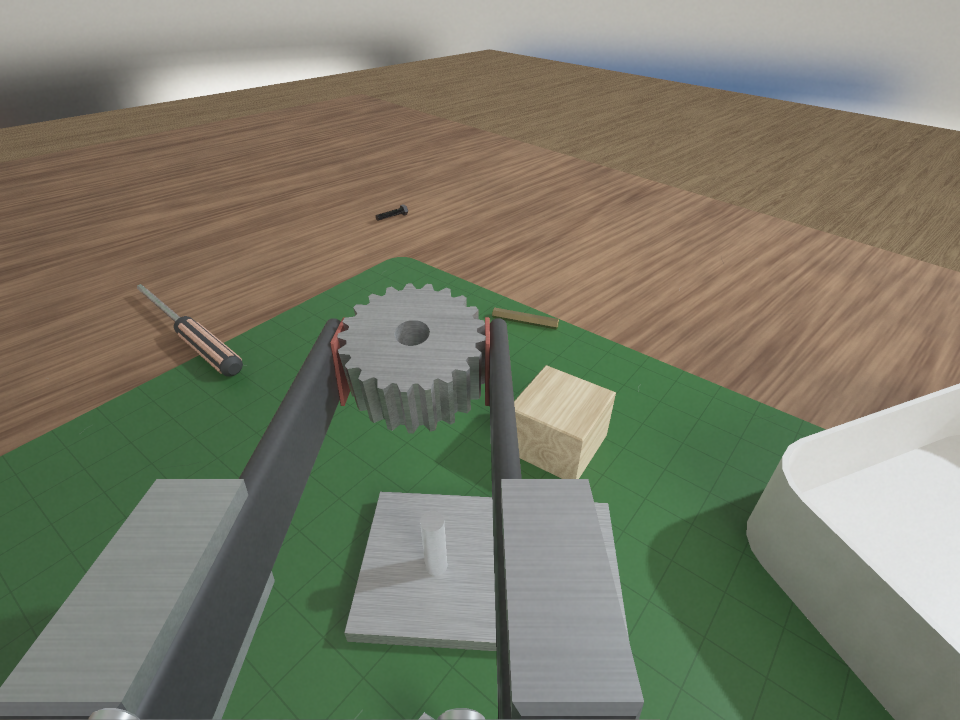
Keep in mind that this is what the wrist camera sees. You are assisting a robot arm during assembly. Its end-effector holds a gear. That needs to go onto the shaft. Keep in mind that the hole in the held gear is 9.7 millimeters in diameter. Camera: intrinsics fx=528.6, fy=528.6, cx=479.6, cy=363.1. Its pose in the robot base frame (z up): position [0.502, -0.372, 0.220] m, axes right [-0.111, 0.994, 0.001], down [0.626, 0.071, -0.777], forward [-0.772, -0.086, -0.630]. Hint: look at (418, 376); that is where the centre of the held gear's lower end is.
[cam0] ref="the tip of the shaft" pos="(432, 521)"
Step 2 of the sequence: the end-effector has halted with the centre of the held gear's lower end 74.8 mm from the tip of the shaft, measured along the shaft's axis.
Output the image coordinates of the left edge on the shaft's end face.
(420, 522)

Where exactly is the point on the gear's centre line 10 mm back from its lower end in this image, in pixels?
(415, 354)

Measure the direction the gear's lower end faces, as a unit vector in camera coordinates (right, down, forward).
[0.00, 0.64, 0.77]

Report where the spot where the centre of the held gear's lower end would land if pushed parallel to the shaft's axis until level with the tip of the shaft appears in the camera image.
(431, 520)

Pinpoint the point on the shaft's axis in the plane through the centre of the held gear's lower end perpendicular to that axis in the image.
(418, 376)

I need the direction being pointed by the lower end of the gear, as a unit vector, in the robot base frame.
[-0.19, -0.02, -0.98]

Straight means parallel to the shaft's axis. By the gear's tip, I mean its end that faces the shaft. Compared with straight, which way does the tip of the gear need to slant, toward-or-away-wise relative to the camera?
Toward the camera

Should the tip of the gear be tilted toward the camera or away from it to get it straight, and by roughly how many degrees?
Toward the camera, 11°

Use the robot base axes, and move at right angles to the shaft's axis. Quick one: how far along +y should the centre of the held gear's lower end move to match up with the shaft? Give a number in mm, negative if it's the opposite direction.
0

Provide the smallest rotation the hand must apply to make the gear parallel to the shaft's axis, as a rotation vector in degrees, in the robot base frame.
[1, -11, 0]
